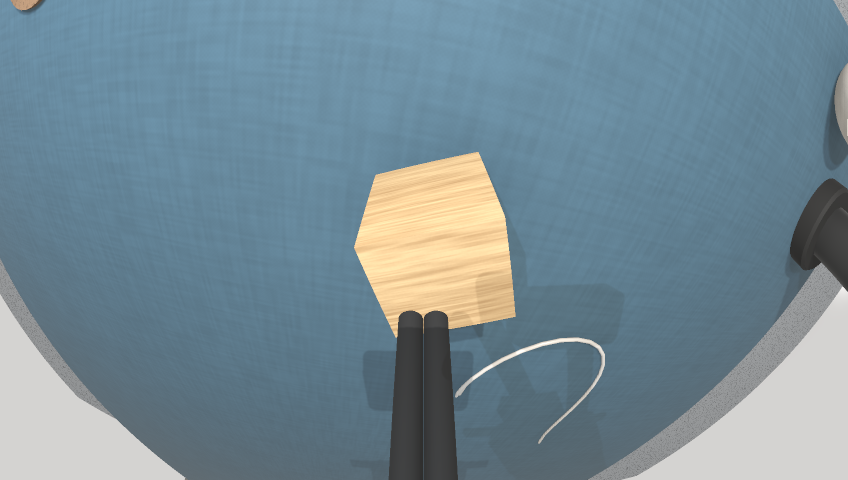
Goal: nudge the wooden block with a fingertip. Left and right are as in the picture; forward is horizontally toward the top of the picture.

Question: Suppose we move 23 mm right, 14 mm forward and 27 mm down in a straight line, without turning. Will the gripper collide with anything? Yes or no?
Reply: Yes
